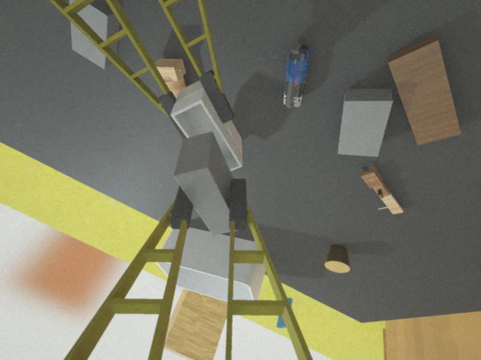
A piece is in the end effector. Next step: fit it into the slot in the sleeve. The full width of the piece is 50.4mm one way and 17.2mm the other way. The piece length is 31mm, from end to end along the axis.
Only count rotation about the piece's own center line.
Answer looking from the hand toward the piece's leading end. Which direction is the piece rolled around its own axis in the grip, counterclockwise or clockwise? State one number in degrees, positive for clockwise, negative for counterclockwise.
-18
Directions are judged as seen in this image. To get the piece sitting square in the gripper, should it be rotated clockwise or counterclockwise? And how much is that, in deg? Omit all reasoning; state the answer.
Clockwise, 18°
